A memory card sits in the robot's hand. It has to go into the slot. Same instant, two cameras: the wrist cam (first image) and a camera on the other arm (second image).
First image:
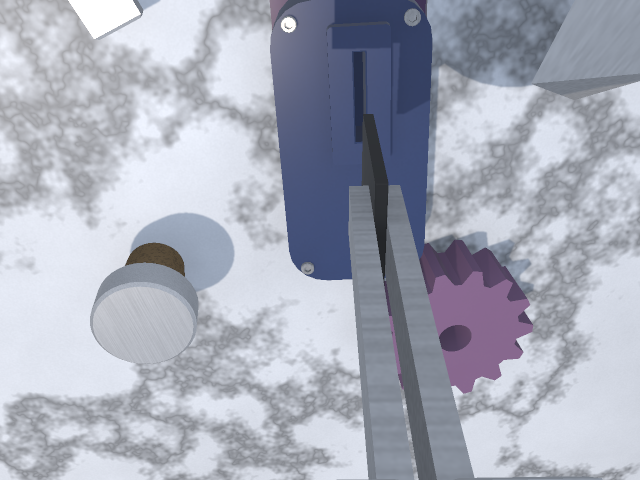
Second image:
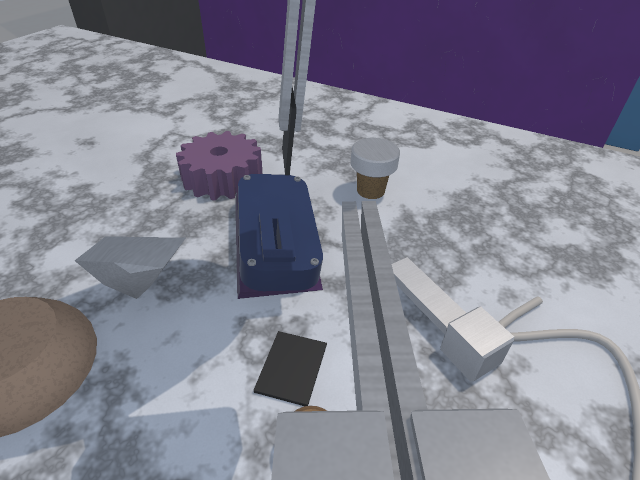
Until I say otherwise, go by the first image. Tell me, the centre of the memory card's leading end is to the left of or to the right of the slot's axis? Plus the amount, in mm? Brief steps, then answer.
Leading end at (366, 168), slot at (360, 99)
Gap along the axis ≈ 43.3 mm
Pushed straight in, it lands at (356, 101)
Its miss has a component of 4.4 px to the left
Scale that way ≈ 3.72 px/mm
Offset = 4.4 / 3.72 = 1.2 mm
Answer: Left, 1.2 mm
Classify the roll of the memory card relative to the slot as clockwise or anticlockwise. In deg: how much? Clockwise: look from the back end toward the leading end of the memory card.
Clockwise, 2 degrees
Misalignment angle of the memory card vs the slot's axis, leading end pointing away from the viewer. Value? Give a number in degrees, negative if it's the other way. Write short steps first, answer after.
If it were straight, the memory card would be seen about 25° from end-on
It's seen about 25° from end-on
Its back end leans 25 - 25 = 0°
Answer: 0
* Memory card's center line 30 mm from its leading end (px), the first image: (378, 242)
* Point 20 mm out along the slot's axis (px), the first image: (365, 125)
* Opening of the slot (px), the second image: (276, 232)
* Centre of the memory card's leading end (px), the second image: (285, 161)
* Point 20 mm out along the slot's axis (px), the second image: (279, 202)
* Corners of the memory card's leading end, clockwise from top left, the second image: (282, 148), (286, 148), (289, 175), (285, 175)
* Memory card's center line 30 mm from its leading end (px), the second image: (291, 100)
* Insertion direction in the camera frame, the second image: [-0.13, 0.75, 0.65]
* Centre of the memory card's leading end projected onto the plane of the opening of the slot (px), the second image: (278, 231)
